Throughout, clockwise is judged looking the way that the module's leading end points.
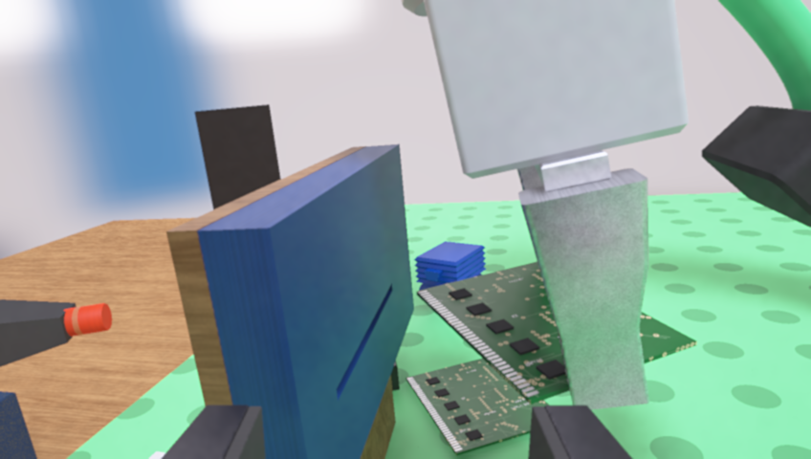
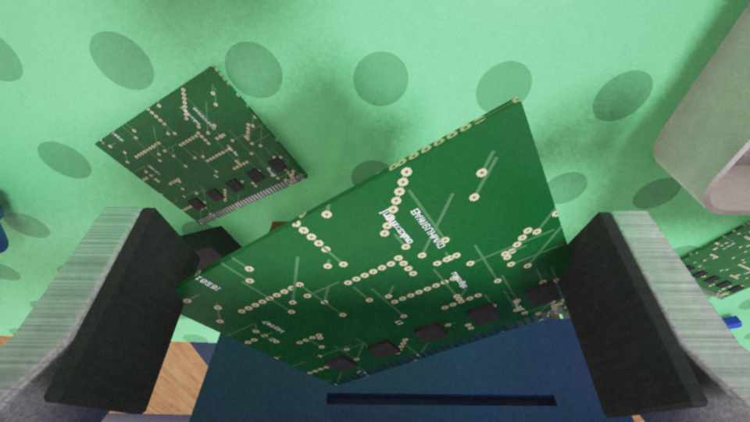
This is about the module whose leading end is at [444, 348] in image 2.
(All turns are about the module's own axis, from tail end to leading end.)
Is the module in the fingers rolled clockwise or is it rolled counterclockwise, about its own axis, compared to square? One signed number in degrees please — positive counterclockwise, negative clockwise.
5

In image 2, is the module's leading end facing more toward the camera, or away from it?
Away
